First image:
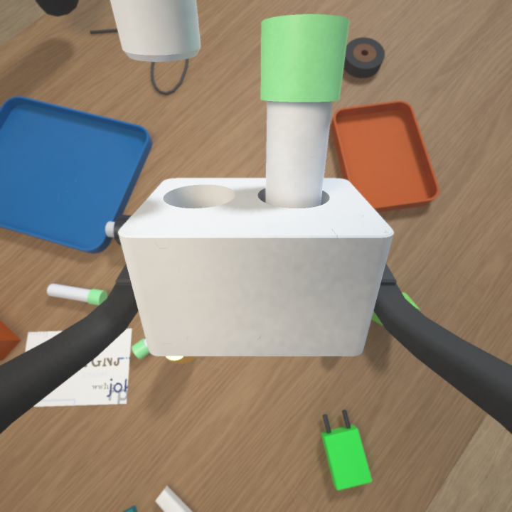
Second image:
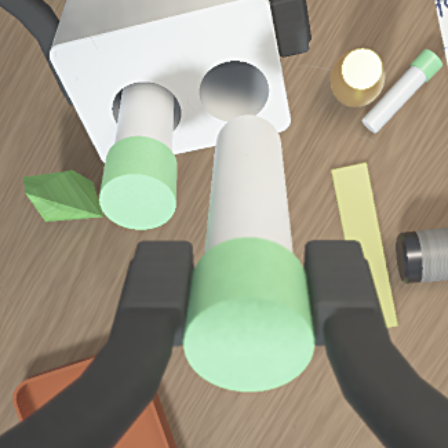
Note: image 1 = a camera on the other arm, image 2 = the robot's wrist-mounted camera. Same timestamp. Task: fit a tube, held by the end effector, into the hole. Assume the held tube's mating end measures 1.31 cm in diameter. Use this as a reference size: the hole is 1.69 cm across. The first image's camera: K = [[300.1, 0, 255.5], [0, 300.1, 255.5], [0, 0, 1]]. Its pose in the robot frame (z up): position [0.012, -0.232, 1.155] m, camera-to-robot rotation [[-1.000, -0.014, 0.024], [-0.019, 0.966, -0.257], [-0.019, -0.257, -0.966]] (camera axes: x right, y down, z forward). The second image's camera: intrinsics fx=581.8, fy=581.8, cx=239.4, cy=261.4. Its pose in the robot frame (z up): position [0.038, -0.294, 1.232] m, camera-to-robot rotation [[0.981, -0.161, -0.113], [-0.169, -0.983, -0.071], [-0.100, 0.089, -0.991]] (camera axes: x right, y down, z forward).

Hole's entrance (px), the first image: (200, 195)
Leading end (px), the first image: (163, 54)
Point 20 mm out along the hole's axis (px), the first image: (190, 99)
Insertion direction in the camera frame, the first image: [0.00, 0.86, 0.51]
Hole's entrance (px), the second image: (234, 92)
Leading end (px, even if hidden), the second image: (248, 144)
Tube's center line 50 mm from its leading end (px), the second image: (248, 304)
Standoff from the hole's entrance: 27.4 mm
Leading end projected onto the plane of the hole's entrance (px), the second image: (241, 71)
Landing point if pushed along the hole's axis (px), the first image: (183, 203)
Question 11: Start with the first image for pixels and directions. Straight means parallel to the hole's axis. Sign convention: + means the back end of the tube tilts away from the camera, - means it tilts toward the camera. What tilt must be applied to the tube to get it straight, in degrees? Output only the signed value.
+13
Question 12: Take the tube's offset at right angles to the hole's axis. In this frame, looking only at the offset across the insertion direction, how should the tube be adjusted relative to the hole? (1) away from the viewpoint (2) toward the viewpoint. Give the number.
1
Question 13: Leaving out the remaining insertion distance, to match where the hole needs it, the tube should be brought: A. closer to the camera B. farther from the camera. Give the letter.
B
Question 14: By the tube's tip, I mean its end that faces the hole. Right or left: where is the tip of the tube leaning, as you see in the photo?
right
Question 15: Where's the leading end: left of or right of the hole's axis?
Left
